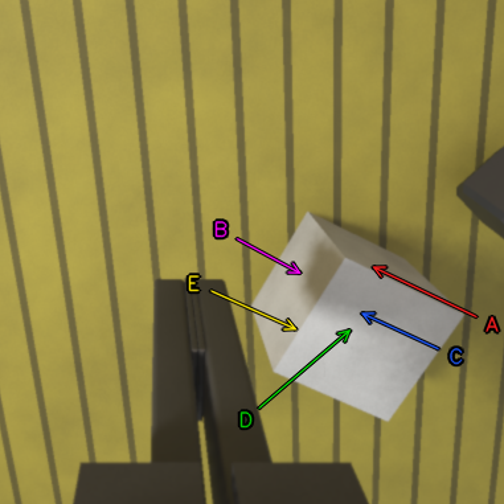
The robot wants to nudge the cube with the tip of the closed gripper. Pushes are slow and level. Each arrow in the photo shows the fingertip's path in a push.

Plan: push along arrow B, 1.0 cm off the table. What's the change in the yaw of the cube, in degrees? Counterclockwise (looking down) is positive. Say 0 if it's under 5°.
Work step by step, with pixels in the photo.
The push goes from [237, 238] to [299, 272].
In the photo, it goes mostly right.
The center of mass is at [345, 309]. Projected to the push's height, it's at [332, 291].
The push's line passes through the center of mass.
Pushing right, through the center of mass, slides it with almost no turn.
Answer: 0
